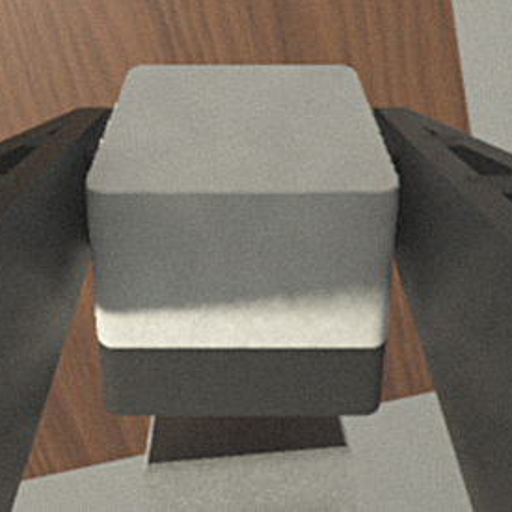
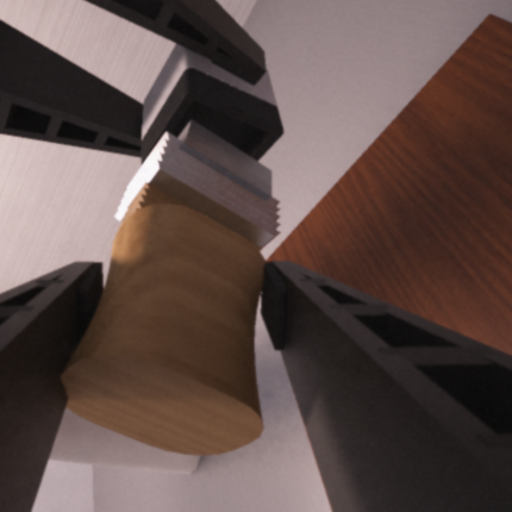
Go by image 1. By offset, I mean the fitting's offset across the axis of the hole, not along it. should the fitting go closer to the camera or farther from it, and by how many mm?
farther from the camera, 2 mm
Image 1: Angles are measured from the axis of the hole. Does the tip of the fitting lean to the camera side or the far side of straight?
It leans to the far side, by 15°.
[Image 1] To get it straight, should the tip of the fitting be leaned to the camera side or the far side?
Lean it 15° to the camera side.
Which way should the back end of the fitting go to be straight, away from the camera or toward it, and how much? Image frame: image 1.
Away from the camera, 15 degrees.
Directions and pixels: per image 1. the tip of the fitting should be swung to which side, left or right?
right
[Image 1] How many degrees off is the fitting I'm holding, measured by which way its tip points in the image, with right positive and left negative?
-4°
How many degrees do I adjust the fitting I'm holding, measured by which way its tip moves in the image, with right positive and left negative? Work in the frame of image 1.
4°
